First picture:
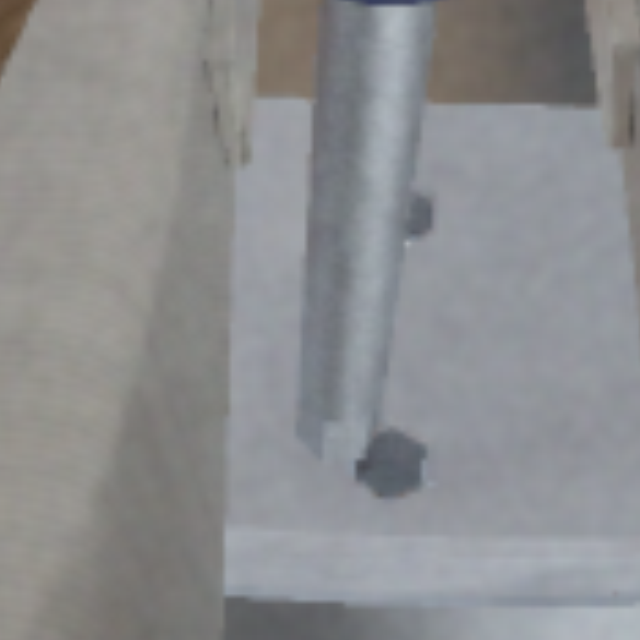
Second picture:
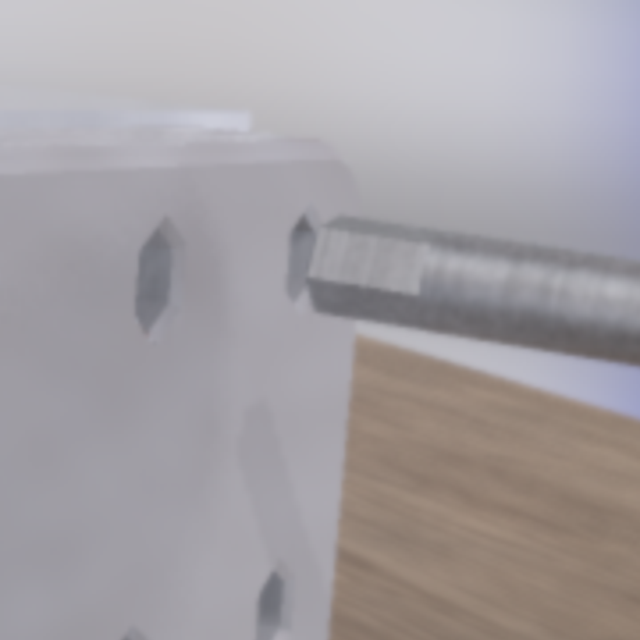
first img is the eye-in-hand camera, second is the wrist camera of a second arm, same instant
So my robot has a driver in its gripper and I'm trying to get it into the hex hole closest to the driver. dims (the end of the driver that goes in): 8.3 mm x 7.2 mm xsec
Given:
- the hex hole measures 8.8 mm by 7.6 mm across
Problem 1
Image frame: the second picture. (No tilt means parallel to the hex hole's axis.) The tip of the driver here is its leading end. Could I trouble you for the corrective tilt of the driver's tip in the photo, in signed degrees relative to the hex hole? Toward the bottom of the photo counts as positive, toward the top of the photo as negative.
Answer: +2°
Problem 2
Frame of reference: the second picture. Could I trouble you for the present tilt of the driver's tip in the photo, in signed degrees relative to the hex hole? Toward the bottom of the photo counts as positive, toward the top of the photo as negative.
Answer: -2°
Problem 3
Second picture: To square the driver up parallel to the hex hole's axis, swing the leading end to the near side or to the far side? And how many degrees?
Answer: near side, 2°
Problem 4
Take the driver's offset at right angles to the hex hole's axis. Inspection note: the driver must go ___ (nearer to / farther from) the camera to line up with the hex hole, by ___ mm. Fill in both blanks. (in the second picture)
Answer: Nearer to, 5 mm
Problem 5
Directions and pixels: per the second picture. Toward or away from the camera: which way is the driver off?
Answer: Away from the camera
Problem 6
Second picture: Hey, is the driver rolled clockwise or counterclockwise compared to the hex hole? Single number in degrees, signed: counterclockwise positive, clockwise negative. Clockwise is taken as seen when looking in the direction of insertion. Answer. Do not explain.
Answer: -18
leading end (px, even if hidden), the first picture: [336, 432]
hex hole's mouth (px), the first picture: [391, 459]
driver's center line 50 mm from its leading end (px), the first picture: [365, 134]
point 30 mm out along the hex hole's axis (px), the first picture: [401, 327]
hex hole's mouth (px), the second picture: [161, 280]
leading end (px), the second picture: [322, 262]
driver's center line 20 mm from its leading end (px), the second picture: [555, 300]
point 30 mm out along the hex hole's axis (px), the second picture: [520, 323]
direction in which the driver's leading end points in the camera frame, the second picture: [-0.96, -0.15, 0.22]
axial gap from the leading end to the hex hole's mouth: 11 mm
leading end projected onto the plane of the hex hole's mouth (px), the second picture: [192, 247]
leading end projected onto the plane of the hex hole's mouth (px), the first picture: [336, 476]
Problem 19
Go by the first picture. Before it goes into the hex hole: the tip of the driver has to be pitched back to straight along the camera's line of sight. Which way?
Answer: Away from the lens
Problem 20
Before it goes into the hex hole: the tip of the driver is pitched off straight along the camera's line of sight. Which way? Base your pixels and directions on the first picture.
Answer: Toward the lens
